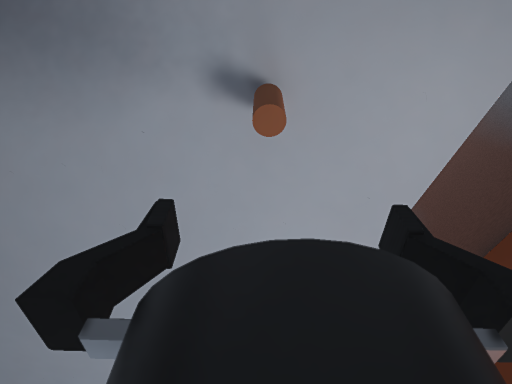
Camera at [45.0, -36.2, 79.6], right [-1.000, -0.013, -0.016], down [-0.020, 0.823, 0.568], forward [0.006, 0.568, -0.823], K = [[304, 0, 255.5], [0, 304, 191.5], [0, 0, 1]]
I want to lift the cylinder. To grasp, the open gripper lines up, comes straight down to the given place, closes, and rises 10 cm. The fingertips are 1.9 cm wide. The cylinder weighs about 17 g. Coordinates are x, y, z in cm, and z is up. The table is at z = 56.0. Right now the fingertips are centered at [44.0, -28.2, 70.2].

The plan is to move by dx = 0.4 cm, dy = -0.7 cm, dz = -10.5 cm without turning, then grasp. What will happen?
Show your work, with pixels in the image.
Open fingertips: [206, 111] and [329, 114]
Their height above the table: 3.7 cm
Way in: clear.
The fingers overlap it by 1.0 cm from their tips.
Width at the pads: 2.1 cm
Once gripped, the pads press on it head-on.
Weight: about 17 g
Center of mass: [268, 108], 0.2 cm horizontally from the middle of where it's gripped
The pads can hold that.
Answer: It's held firmly, and lifts cleanly.

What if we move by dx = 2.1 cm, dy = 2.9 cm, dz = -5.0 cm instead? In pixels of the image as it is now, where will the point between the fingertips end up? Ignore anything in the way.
[238, 205]

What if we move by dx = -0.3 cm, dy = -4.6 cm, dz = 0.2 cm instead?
[298, 113]
